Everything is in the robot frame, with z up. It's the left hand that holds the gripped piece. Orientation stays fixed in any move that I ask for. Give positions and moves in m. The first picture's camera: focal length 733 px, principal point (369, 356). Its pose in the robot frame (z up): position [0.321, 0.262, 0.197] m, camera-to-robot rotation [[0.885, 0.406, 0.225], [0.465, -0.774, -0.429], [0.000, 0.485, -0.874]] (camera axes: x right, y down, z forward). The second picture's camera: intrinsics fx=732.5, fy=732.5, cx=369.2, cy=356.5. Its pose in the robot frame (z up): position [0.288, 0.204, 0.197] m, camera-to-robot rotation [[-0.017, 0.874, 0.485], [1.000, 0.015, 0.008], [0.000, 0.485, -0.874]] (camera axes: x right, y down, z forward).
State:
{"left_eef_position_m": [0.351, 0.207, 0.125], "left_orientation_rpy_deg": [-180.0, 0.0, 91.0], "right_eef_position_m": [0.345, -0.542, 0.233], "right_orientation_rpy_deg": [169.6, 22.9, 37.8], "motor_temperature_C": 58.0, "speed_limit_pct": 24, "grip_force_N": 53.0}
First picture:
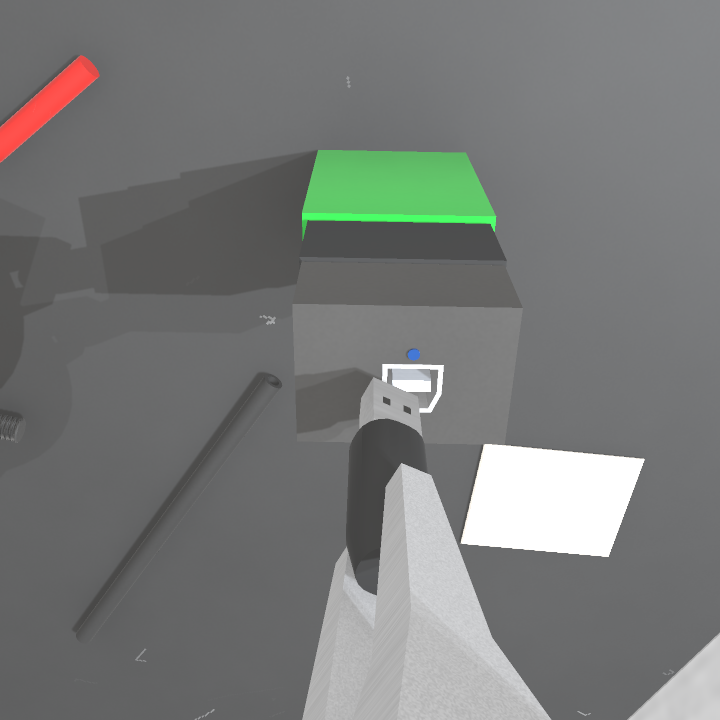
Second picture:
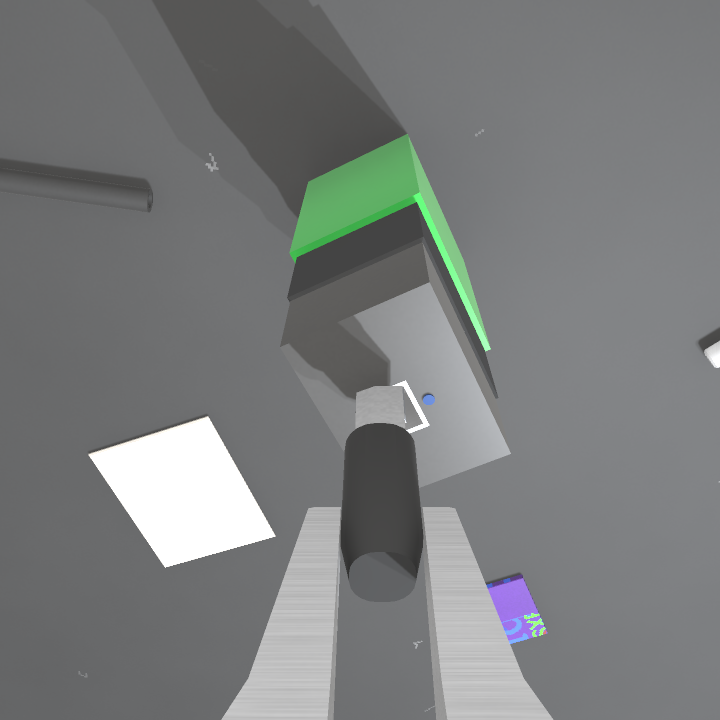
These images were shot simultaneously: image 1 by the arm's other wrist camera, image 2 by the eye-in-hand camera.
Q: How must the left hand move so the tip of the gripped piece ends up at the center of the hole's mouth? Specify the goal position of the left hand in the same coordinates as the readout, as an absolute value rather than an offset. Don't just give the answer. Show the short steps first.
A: Now at [0.351, 0.207, 0.125]
Move by [0.004, 0.002, -0.004]
x: 0.351 + 0.004 = 0.355
y: 0.207 + 0.002 = 0.209
z: 0.125 - 0.004 = 0.121
Answer: [0.355, 0.209, 0.121]
